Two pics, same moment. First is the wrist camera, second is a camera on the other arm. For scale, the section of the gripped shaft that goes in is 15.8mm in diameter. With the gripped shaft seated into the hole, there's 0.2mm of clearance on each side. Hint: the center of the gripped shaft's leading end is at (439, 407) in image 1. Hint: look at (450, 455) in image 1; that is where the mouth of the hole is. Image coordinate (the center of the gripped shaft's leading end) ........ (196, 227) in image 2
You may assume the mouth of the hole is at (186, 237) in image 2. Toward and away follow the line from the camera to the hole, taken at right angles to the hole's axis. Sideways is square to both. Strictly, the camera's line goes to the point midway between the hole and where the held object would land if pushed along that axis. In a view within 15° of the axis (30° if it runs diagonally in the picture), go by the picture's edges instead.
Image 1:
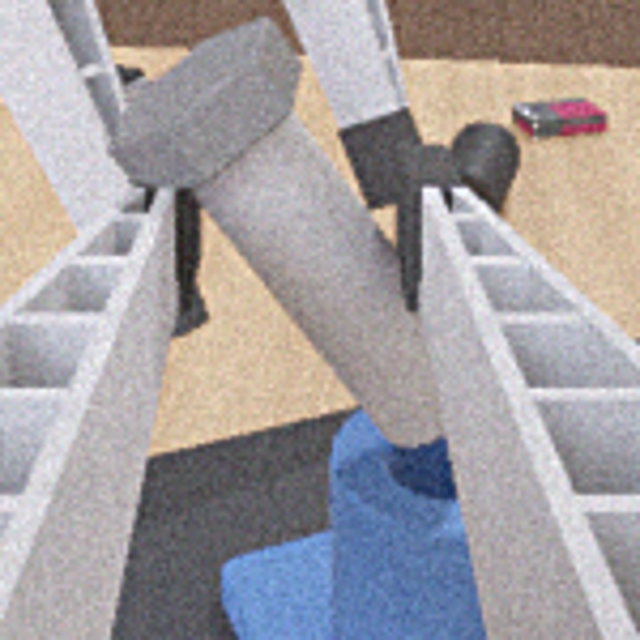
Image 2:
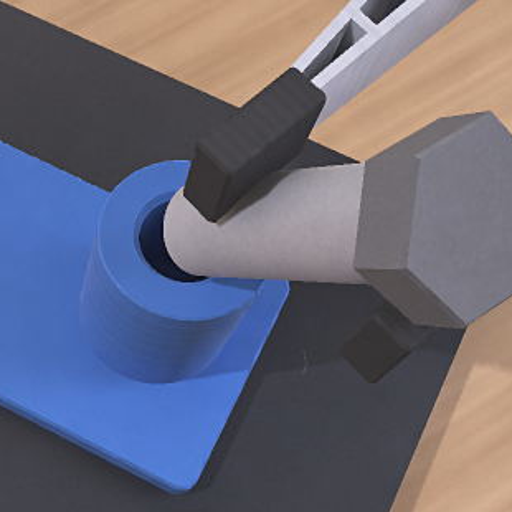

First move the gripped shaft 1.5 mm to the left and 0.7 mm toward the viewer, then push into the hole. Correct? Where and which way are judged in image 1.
No. That move goes the wrong way. Tilt the gripped shaft's top 34 deg to the right and 8 deg away from the viewer, pivoting on its tip. Shift the gripped shaft 1.5 mm to the right and 0.7 mm toward the viewer. Then guide it straight in.
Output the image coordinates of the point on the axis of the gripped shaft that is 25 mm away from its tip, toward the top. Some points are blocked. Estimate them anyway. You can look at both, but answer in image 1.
(331, 267)
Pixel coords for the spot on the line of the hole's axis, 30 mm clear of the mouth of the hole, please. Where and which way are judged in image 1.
(457, 245)
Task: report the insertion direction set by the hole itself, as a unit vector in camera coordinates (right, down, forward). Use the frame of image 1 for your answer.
[0.00, 0.97, 0.26]
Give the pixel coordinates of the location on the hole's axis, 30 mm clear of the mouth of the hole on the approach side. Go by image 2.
(228, 140)
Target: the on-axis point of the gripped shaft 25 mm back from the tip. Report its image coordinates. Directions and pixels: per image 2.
(299, 225)
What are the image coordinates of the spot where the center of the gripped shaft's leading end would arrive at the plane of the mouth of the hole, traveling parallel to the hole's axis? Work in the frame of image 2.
(188, 245)
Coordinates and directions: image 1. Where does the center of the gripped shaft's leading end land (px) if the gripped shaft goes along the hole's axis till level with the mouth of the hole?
(438, 451)
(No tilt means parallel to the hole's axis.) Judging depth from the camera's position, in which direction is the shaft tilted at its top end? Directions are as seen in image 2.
Toward the camera's position
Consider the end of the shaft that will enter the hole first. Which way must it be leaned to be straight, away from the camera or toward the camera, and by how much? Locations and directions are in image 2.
Toward the camera, 15°
